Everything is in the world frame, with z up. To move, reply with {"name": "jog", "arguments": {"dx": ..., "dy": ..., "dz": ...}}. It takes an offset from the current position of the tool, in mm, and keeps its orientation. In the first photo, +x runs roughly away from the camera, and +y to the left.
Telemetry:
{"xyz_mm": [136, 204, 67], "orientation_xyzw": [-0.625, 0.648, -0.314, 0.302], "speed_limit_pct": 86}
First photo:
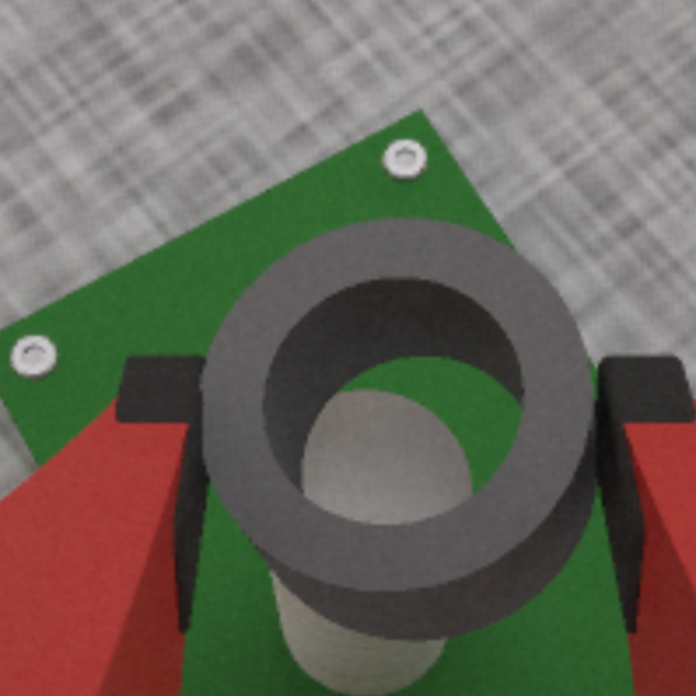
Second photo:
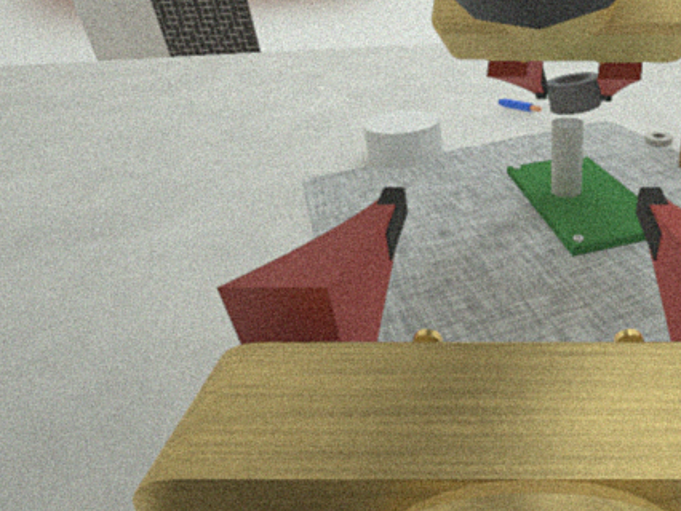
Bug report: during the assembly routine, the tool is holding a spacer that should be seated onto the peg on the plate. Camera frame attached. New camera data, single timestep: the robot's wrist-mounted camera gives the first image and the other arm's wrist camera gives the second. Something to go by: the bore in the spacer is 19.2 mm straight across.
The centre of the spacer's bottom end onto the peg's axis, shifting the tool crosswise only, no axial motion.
{"name": "jog", "arguments": {"dx": 1, "dy": 4, "dz": 0}}
